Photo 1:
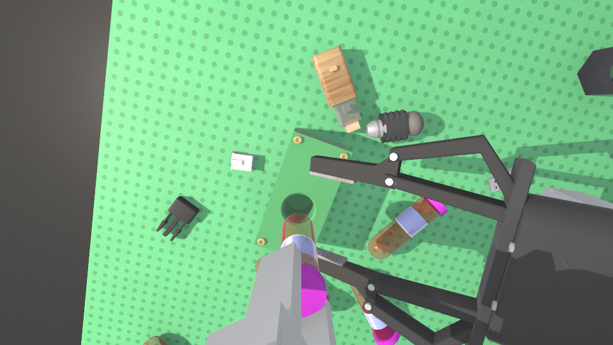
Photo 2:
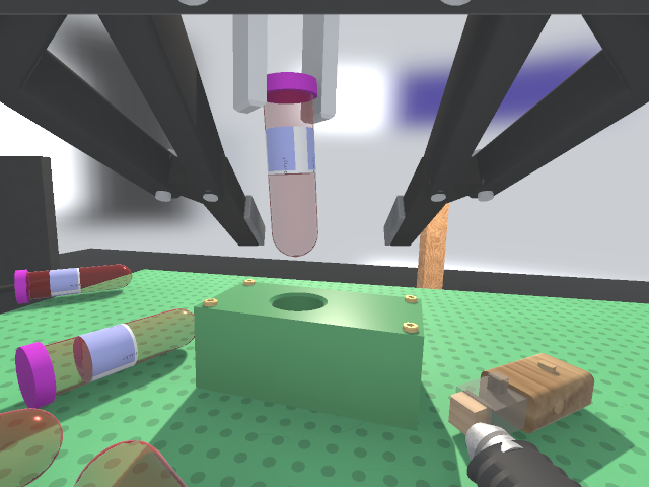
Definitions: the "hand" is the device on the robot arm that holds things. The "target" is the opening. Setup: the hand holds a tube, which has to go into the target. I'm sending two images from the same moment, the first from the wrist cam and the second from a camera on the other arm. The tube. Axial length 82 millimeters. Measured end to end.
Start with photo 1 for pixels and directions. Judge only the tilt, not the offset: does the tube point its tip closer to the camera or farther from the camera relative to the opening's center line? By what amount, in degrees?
closer, 4°

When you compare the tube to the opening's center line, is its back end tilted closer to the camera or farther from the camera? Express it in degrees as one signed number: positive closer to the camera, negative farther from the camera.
-4

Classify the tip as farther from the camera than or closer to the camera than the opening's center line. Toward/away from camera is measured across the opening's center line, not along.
farther

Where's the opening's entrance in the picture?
(298, 209)

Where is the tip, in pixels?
(297, 221)

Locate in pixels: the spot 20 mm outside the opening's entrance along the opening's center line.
(298, 218)

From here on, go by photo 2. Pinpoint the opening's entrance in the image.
(298, 301)

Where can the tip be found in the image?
(296, 255)

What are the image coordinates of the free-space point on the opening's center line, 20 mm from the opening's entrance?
(299, 262)

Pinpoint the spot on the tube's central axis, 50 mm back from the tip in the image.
(290, 153)

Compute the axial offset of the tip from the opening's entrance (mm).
23.6 mm

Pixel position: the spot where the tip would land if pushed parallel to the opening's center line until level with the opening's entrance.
(295, 301)

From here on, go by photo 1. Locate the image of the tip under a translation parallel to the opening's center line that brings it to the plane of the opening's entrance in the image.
(298, 211)

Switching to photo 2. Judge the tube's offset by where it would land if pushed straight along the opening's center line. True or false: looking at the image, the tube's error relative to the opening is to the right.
False
